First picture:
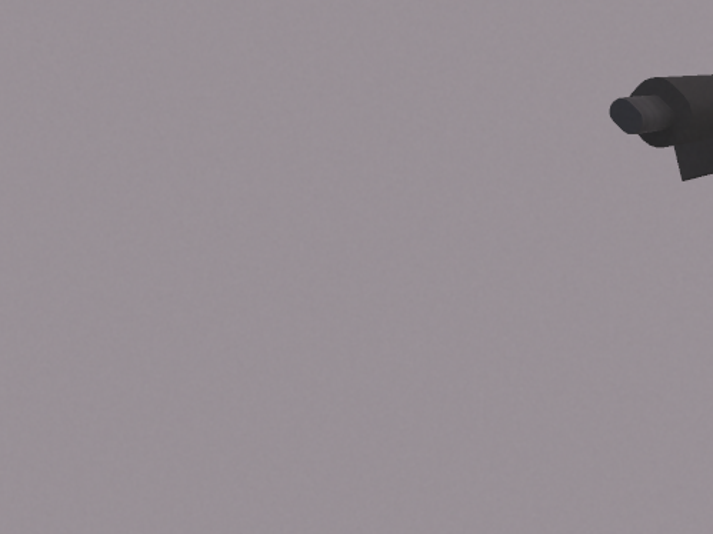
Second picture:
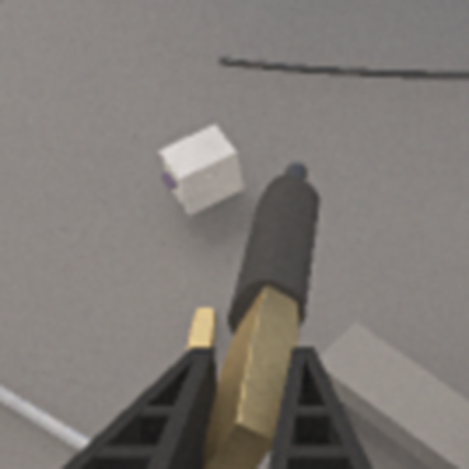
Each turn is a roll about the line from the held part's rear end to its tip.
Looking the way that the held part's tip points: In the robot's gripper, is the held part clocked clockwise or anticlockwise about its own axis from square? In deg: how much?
32° clockwise
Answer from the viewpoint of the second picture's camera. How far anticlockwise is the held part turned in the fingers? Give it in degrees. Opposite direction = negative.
-32
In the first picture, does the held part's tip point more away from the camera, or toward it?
Toward
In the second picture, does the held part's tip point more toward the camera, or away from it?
Away
